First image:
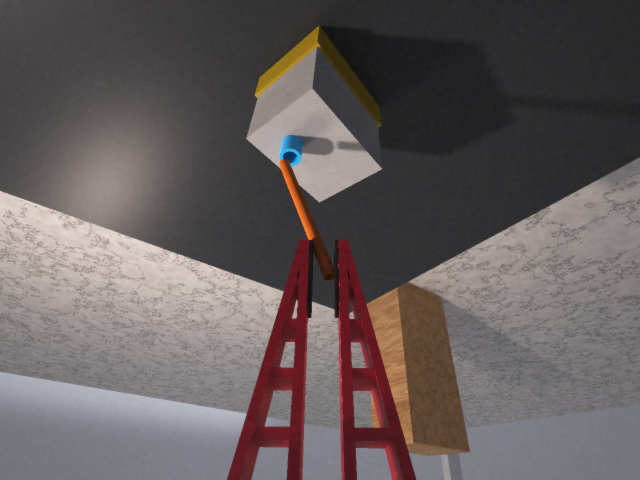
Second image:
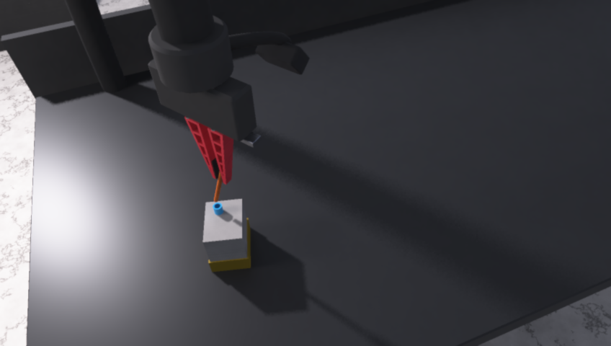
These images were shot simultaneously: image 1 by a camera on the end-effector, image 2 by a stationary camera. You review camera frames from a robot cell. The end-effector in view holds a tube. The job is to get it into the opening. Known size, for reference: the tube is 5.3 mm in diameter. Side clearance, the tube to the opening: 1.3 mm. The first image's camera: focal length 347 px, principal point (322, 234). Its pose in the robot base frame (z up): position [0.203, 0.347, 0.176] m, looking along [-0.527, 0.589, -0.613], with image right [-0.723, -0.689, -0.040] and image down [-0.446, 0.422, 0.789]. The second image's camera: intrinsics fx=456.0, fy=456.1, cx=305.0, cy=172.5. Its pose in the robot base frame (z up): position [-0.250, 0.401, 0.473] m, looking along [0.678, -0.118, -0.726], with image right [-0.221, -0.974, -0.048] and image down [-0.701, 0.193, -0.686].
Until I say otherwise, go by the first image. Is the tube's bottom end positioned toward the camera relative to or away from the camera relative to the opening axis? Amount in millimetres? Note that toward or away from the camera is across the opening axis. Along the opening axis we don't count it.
Toward, 1.7 mm
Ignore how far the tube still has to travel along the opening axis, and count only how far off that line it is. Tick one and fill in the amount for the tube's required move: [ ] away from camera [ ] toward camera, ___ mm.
Away from camera, 1.7 mm
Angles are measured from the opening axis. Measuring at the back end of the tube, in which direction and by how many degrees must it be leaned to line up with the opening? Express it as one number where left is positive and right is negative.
+20°
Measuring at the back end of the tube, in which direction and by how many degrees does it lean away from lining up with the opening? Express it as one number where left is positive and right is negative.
-20°
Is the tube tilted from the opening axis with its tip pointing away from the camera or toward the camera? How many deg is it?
Away, 5°
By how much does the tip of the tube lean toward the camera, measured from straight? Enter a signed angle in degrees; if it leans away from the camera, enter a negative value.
-5°
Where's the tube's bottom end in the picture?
(284, 163)
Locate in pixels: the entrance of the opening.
(290, 157)
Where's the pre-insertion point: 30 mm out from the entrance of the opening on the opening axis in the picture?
(284, 198)
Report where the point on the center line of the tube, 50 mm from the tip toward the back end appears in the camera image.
(313, 235)
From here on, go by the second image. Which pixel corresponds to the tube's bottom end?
(216, 200)
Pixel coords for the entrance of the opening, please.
(217, 205)
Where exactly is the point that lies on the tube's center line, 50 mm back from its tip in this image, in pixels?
(220, 180)
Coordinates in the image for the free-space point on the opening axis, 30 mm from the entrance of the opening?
(212, 190)
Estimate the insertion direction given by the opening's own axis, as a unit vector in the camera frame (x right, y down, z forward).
[0.05, 0.69, 0.73]
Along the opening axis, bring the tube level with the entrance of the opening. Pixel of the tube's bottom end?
(217, 204)
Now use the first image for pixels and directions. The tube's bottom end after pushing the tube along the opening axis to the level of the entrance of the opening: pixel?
(285, 154)
